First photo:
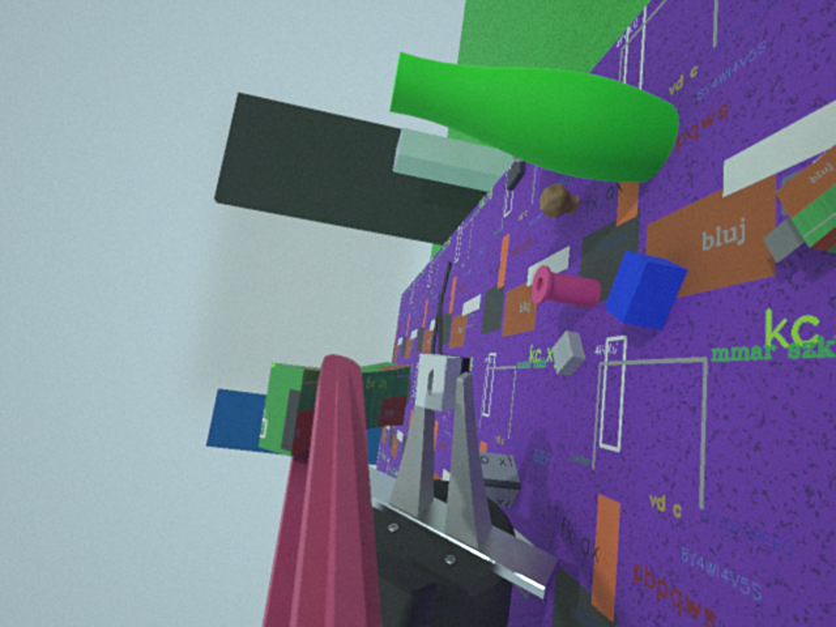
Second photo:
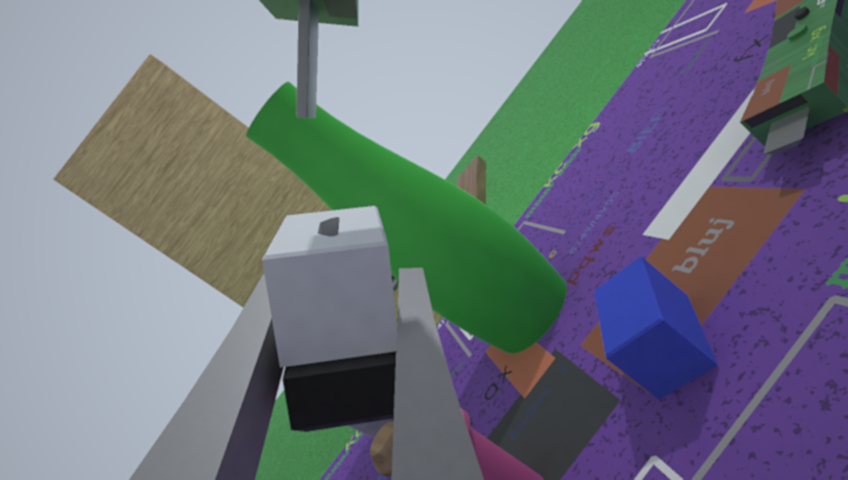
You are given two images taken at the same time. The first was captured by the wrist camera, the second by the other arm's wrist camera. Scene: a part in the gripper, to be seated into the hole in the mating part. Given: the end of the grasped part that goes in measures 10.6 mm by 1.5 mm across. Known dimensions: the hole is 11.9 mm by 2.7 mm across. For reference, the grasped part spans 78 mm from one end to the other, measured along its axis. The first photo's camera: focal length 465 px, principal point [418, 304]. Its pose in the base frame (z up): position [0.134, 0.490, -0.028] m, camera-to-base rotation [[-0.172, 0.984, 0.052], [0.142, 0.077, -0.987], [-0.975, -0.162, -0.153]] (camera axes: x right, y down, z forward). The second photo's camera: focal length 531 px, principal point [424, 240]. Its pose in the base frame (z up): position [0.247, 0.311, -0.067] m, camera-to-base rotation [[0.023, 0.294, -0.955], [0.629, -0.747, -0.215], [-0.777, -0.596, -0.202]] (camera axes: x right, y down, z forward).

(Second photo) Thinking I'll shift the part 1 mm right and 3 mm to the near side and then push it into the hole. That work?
Not yet. That move goes the wrong way. Tilt the part's back end 9° left, pivoting on its tip. Roll it 2° counterclockwise, as seen from its back end. Move the part 1 mm right and 3 mm to the far side. Then guide it straight in.
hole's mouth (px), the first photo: [430, 382]
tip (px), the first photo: [409, 391]
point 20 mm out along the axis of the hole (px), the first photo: [403, 384]
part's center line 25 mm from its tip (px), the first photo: [379, 395]
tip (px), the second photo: [305, 117]
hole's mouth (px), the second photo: [328, 226]
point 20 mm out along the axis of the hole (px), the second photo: [308, 72]
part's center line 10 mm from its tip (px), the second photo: [307, 30]
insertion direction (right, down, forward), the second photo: [0.08, 0.96, 0.26]
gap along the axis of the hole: 15 mm
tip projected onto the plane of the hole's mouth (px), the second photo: [321, 232]
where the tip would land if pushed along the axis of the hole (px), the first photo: [428, 389]
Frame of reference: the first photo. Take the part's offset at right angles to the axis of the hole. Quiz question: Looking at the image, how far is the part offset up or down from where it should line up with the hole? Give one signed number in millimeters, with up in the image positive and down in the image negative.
-3 mm
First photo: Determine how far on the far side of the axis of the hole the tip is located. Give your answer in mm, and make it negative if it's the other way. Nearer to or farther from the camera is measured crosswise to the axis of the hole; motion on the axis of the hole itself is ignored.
2
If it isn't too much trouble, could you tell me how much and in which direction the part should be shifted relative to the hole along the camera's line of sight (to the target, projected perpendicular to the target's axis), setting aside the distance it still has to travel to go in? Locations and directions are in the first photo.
2 mm toward the camera
